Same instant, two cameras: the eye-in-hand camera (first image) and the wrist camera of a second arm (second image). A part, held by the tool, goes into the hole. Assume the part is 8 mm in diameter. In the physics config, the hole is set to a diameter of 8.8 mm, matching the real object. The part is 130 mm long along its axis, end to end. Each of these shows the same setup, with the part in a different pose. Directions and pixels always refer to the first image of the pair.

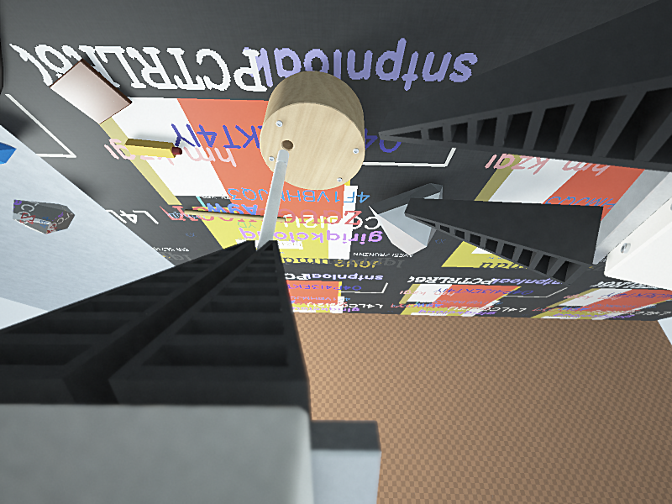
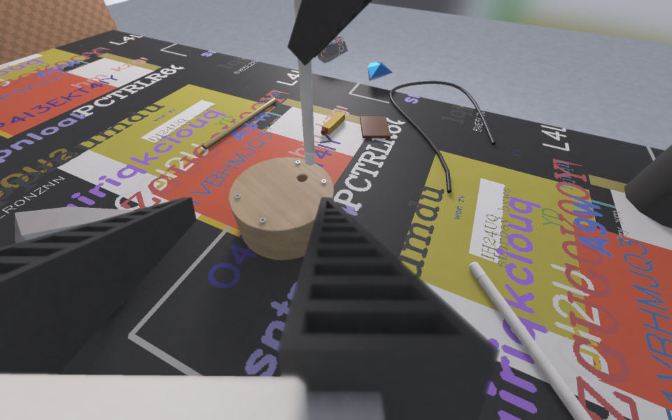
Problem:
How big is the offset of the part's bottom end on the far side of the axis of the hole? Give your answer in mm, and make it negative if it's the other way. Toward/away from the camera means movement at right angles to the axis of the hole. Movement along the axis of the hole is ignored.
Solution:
-9
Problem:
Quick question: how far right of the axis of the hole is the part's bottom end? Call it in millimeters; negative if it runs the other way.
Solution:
-2
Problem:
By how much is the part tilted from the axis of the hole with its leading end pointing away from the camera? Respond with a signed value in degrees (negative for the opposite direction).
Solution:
-0.5
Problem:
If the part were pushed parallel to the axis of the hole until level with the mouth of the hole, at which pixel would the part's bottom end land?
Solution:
(287, 135)

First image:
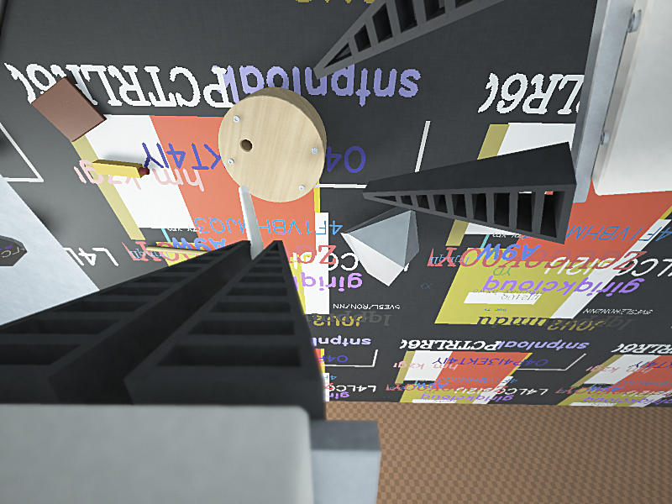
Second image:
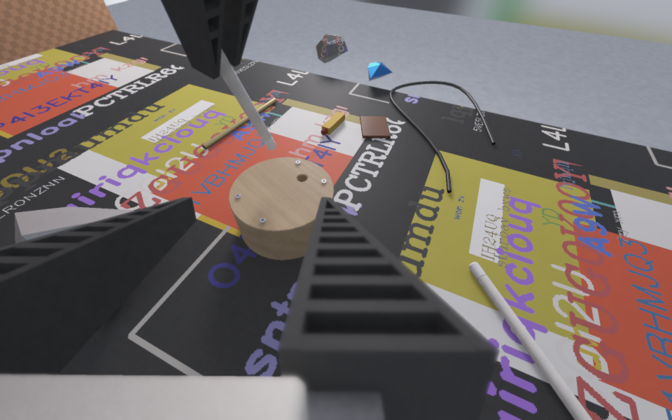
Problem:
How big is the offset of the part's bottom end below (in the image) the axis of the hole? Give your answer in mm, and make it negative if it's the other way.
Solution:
27
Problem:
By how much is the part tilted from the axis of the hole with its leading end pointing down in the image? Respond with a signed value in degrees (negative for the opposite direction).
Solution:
-0.5
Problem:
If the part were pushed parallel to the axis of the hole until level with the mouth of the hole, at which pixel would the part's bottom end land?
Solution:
(251, 177)

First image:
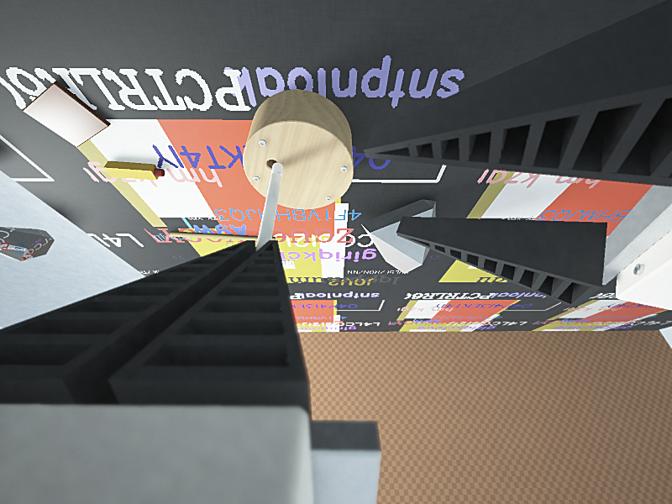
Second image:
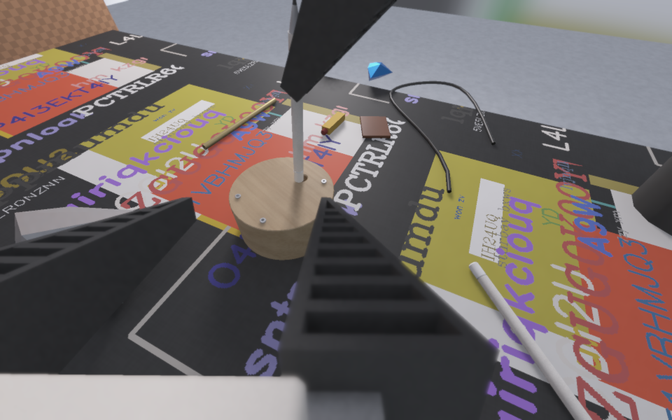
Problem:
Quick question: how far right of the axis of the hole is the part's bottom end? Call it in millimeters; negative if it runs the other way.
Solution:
4
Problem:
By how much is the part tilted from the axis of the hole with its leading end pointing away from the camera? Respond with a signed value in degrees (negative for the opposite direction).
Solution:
5.1
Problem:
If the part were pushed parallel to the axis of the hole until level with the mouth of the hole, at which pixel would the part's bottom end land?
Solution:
(278, 166)

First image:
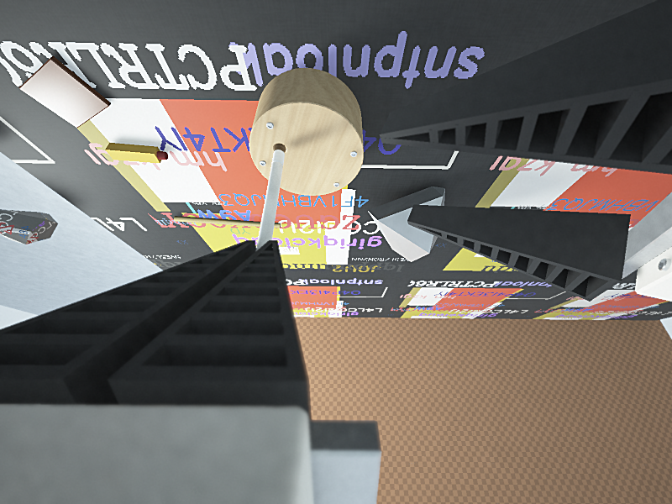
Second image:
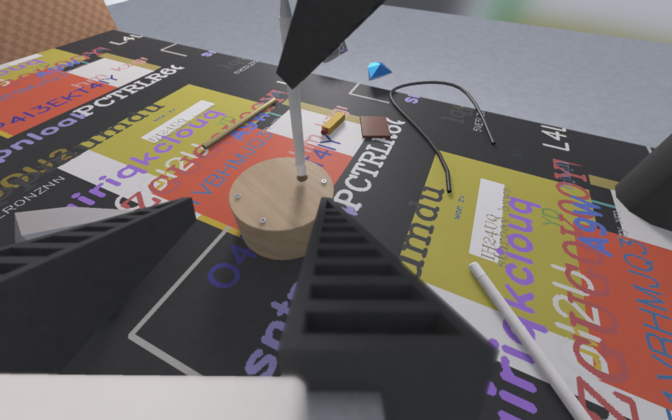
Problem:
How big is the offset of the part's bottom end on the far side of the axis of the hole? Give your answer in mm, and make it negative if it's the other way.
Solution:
0
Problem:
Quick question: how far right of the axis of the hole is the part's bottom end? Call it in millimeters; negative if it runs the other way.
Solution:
0
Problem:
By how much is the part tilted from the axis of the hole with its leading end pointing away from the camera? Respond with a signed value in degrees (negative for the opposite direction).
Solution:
0.0
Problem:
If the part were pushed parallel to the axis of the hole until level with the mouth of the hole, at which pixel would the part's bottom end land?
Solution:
(280, 149)

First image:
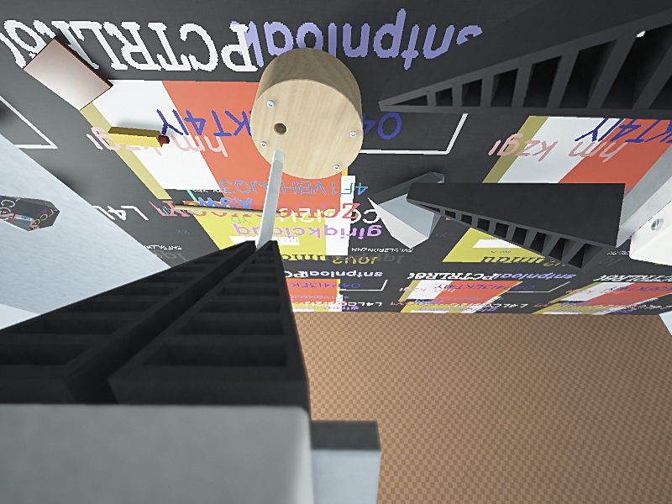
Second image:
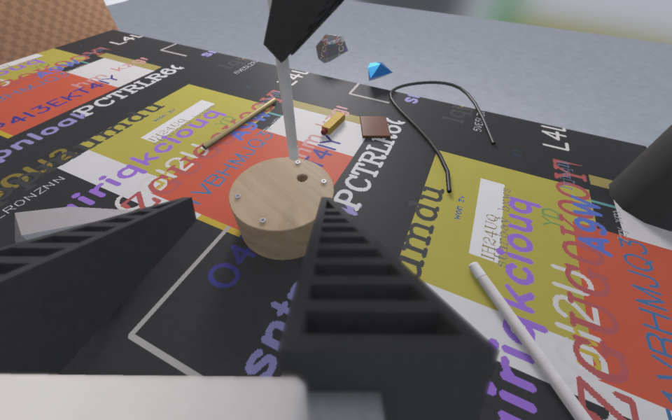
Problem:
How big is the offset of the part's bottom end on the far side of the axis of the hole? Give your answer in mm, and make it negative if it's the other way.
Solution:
5
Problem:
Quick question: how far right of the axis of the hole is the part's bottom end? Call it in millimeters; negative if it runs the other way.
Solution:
2
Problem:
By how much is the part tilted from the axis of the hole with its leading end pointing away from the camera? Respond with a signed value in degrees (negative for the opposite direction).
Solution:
0.0
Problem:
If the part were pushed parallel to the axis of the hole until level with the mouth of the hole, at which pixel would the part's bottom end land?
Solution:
(282, 135)
